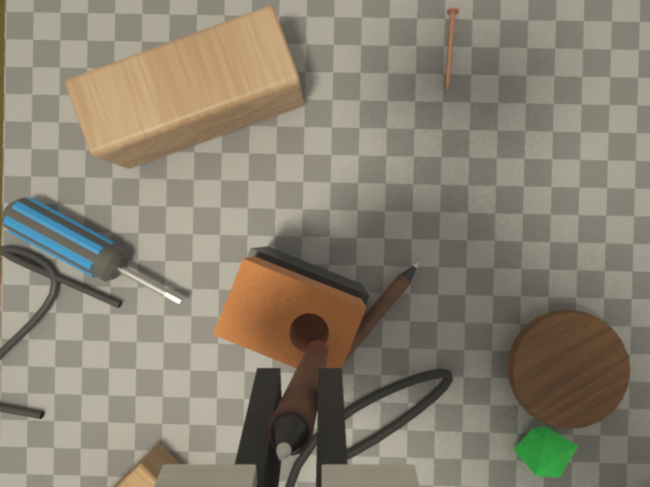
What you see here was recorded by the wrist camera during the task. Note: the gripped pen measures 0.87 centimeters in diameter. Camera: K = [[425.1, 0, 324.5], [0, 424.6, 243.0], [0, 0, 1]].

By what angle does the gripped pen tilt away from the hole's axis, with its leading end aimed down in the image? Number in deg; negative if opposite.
5

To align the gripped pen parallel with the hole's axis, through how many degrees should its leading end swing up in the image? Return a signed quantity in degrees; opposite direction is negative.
5

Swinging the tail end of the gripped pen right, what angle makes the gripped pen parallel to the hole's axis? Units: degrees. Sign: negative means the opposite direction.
2

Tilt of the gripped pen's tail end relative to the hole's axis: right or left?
left

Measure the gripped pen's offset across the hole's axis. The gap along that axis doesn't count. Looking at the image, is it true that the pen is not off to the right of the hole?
No

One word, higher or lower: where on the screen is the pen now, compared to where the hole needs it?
lower

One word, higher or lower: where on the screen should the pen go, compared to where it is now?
higher
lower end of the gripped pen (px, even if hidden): (317, 350)
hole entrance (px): (309, 333)
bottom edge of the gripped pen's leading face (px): (317, 359)
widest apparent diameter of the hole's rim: 40 px
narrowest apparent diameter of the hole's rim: 39 px
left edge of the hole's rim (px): (289, 332)
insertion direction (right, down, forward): [0.01, -0.01, 1.00]
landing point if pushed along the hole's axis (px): (318, 349)
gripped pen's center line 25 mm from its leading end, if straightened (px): (315, 369)
